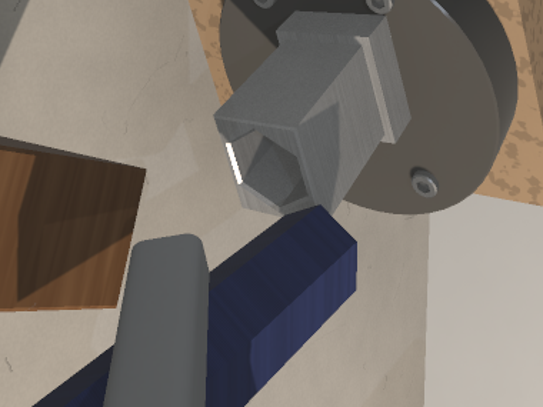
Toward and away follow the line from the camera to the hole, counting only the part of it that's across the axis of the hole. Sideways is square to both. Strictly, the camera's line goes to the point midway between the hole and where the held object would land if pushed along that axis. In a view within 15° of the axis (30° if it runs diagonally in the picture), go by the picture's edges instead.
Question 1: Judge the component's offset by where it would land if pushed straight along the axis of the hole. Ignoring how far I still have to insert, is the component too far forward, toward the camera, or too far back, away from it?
It's too far back.
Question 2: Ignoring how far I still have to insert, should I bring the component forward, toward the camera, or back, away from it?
I should bring it forward.
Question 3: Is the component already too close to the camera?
No
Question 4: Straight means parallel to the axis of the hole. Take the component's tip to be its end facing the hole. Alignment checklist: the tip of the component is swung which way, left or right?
right
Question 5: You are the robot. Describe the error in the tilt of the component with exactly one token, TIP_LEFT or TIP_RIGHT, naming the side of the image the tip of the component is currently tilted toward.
TIP_RIGHT
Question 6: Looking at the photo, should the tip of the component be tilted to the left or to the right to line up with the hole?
To the left.
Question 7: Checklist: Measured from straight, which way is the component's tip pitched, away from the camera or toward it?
The tip is pitched 13.6° away from the camera.
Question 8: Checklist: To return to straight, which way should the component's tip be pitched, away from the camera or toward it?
The tip should be pitched 13.6° toward the camera.
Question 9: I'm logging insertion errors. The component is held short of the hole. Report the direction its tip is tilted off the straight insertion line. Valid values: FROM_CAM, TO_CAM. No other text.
FROM_CAM
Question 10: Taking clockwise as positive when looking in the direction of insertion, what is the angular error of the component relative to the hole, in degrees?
6.3°
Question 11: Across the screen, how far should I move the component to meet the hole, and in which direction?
16 mm to the left
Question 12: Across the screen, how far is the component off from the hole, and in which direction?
16 mm to the right
